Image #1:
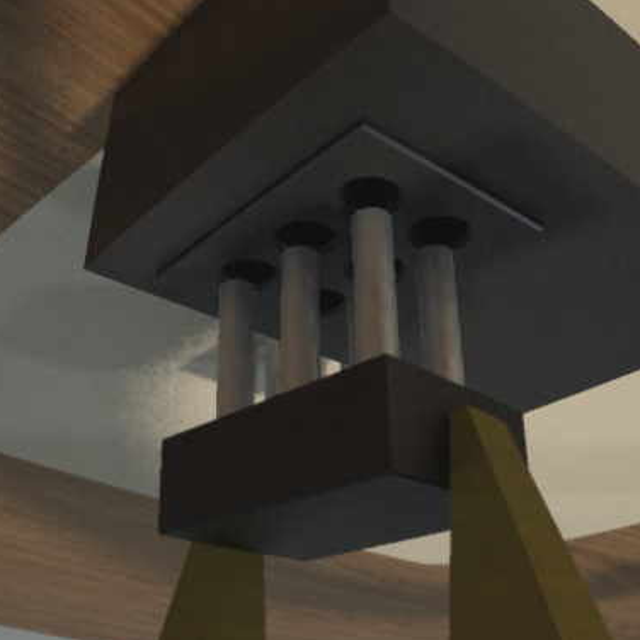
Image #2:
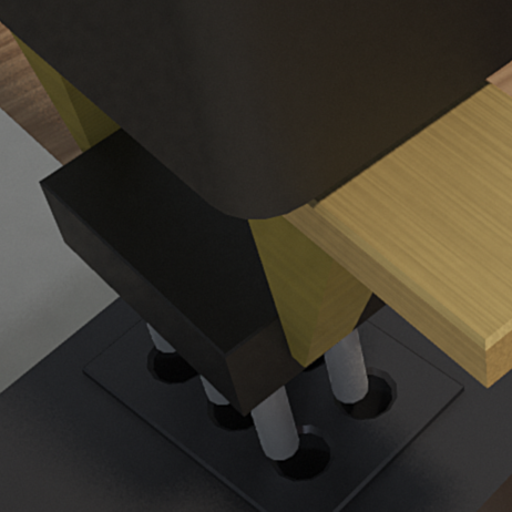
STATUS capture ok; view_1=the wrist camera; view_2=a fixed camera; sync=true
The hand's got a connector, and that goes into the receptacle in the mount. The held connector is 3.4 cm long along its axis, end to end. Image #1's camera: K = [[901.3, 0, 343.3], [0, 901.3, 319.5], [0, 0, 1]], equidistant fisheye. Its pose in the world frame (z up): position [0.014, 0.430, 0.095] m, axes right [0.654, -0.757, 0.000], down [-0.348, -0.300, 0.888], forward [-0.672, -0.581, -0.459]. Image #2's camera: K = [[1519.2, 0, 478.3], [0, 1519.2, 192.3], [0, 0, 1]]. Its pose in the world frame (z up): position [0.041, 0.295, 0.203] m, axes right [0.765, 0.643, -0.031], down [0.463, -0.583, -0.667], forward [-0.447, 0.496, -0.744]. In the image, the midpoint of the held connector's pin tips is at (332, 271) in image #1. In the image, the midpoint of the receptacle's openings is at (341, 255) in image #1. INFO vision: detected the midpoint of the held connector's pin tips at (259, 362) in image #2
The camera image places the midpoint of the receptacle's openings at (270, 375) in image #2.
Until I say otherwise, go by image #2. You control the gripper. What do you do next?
Roll the connector 6 degrees counterclockwise, as seen from its rear end. Move the connector 1.1 mm right and 1.5 mm towards the camera. Then guide it straight in.
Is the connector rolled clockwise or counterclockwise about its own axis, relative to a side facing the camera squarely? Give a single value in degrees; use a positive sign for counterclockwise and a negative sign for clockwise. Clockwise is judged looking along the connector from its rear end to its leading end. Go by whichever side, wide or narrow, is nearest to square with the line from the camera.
25
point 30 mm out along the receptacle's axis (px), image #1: (341, 478)
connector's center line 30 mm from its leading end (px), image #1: (338, 495)
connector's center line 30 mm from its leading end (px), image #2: (218, 223)
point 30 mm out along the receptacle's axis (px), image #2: (237, 232)
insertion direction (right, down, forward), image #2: [0.03, 0.67, 0.74]
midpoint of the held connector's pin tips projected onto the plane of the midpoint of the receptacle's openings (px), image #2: (260, 369)
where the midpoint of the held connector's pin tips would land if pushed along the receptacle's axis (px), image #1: (332, 261)
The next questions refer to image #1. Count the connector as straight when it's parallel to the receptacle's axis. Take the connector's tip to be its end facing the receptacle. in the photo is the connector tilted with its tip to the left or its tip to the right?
left
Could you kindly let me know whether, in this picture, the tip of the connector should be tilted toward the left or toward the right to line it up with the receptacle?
The tip should be tilted toward the right.
